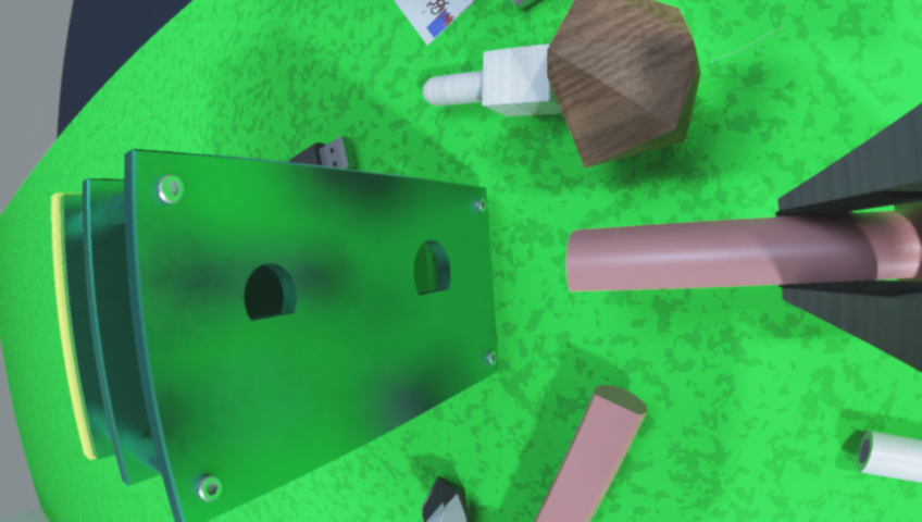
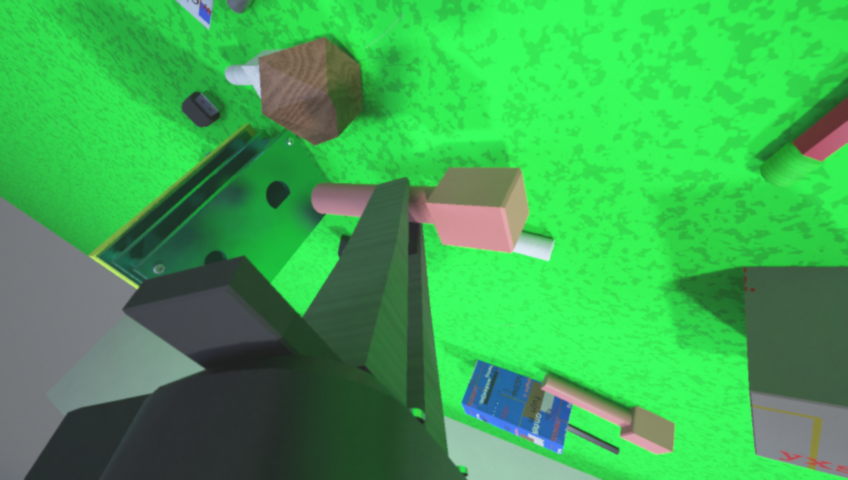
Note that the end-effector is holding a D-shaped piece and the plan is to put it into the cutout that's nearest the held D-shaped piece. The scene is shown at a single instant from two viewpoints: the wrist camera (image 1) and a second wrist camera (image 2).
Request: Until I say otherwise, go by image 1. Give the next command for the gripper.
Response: Twist the D-shaped piece 3° counterclockwise, as seen from its rear end. Then slide it straight in.
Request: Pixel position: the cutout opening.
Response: [433, 273]
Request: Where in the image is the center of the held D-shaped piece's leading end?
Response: [577, 267]
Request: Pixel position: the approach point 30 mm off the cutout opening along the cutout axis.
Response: [557, 268]
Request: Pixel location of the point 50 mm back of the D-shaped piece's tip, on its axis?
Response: [832, 255]
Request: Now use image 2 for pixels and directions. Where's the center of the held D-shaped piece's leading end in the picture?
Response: [323, 198]
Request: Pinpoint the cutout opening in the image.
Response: [278, 195]
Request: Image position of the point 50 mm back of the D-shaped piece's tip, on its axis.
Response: [407, 203]
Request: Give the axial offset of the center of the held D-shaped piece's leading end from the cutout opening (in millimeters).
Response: 34.4 mm
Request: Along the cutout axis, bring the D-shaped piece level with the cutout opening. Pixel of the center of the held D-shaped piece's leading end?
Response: [278, 195]
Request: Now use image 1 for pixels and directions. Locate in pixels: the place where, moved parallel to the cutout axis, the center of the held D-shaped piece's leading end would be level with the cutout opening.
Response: [433, 273]
